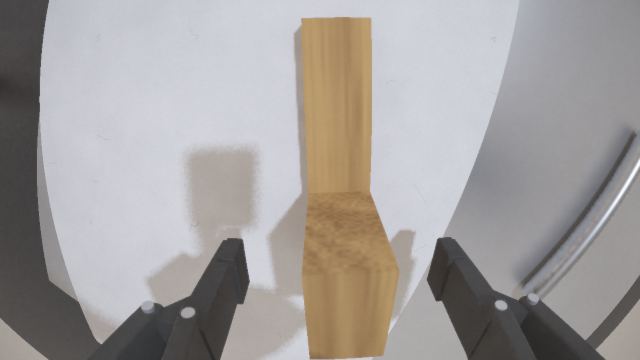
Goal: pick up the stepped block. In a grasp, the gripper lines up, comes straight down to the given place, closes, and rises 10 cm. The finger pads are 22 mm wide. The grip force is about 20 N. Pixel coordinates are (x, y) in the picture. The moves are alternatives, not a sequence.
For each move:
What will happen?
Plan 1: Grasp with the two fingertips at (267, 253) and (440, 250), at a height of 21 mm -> It's held firmly, and lifts cleanly.
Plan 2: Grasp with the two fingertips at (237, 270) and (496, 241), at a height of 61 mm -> It's held firmly, and lifts cleanly.
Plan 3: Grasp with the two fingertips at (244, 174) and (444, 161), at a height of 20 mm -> A finger catches its edge, and pushes it aside.
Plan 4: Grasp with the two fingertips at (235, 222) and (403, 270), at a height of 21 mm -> It's held firmly, and lifts cleanly.
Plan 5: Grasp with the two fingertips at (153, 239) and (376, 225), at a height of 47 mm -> A finger hits the stepped block on the way in.
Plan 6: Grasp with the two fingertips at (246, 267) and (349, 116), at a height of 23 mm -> It slips out as the fingers close.
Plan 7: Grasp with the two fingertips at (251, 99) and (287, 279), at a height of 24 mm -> A finger hits the stepped block on the way in.
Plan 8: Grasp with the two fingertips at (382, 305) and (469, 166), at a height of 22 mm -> The fingers miss it, and close on air.
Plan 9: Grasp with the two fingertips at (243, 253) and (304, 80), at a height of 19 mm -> The fingers miss it, and close on air.
